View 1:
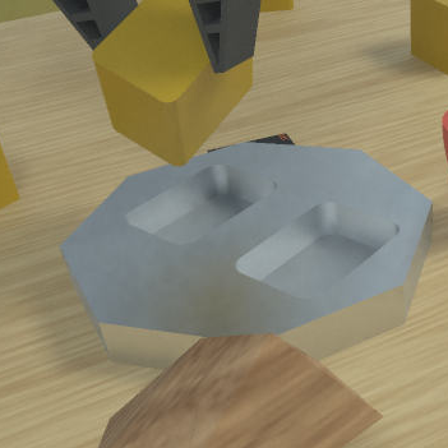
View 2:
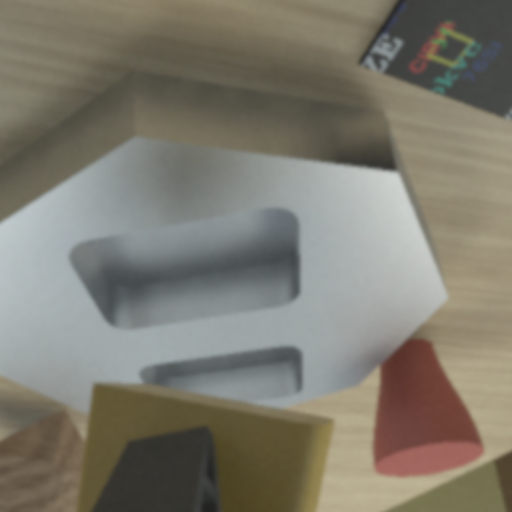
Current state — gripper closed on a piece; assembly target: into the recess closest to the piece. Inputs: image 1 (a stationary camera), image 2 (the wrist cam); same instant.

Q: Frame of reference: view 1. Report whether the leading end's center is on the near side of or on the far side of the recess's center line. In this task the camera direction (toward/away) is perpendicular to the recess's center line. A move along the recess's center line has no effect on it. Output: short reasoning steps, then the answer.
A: View 1: leading end at [184, 103], recess at [202, 201]
View 2: leading end at [219, 401], recess at [191, 277]
Let g be the gap along the axis, d the offset away from view 1's camera, and s the offset to the right in view 1
s ≈ 0.5 mm
In view 1 it looks 34.9 mm out along the axis: 0.88 g + 0.48 d = 34.9
In view 2 it looks 25.0 mm out along the axis: 0.8 g - 0.52 d + 0.3 s = 25.0
Solving: g = 35.7 mm, d = 7.2 mm
Answer: Far side

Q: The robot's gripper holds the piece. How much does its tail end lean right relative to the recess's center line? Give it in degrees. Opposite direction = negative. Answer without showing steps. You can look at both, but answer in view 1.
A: 2

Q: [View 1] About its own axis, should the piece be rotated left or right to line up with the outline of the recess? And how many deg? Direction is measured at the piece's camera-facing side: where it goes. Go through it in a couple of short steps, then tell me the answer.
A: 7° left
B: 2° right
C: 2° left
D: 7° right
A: Across its leading end, its midline runs from [148, 81] to [219, 124]
Matched to the recess, that would run from [152, 78] to [216, 127]
So it's rolled about 7° right
Answer: A

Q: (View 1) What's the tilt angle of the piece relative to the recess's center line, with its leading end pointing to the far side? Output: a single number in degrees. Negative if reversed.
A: 32
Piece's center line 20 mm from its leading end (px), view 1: [179, 65]
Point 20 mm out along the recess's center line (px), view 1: [192, 152]
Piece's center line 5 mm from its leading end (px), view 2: [215, 424]
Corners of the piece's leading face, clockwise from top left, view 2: [86, 381], [148, 384], [336, 418], [320, 426]
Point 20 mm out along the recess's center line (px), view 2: [196, 350]
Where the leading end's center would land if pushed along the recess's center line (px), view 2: [208, 259]
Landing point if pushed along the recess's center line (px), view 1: [201, 191]
